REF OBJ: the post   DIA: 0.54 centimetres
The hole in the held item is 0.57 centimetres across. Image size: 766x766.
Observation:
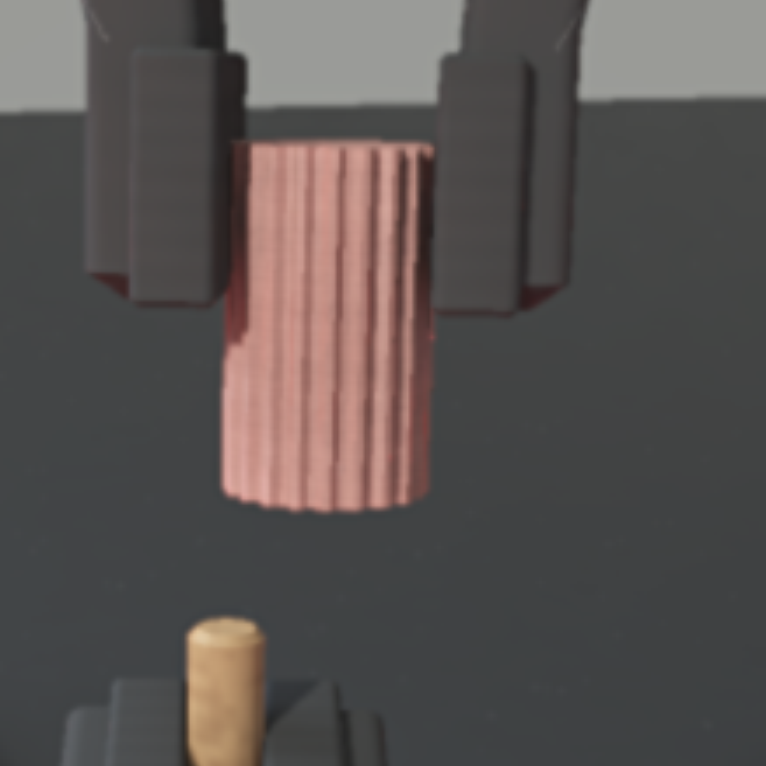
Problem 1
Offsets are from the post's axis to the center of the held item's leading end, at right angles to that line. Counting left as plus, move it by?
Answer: 6.8 mm

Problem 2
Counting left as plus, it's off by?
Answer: -6.8 mm

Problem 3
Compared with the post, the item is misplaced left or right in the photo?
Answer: Right
